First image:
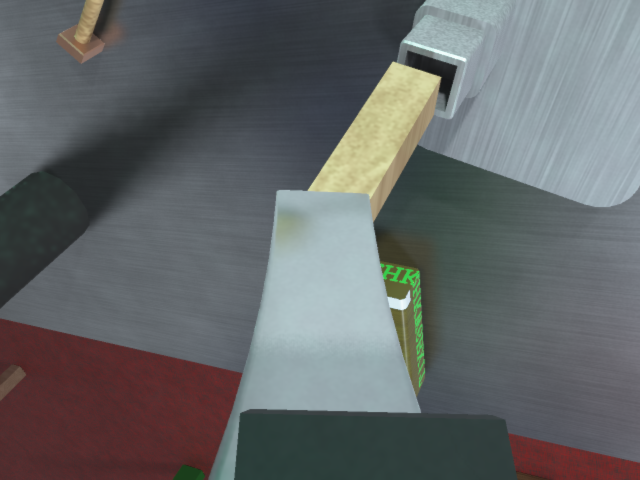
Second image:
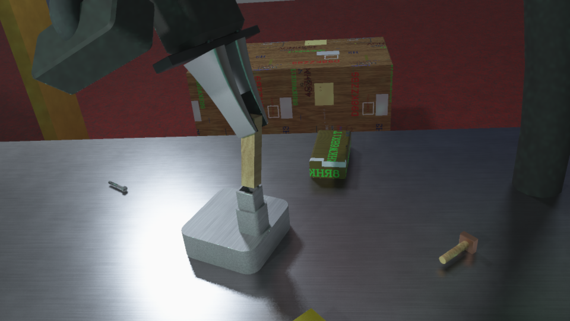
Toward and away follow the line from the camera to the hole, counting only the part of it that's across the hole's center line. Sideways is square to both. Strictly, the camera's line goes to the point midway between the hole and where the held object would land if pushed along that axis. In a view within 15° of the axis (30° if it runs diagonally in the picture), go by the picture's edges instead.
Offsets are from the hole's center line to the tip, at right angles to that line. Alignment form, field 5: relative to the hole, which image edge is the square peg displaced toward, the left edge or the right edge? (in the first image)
Left edge

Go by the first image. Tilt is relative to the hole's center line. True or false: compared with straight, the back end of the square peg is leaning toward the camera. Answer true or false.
false

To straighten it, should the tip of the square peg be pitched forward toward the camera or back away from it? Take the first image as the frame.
The tip should be pitched back away from the camera.

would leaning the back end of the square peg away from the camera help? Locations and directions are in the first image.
no

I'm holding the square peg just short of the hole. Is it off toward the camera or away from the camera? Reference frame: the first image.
It's off away from the camera.

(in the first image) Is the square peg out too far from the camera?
Yes

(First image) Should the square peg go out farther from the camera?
No
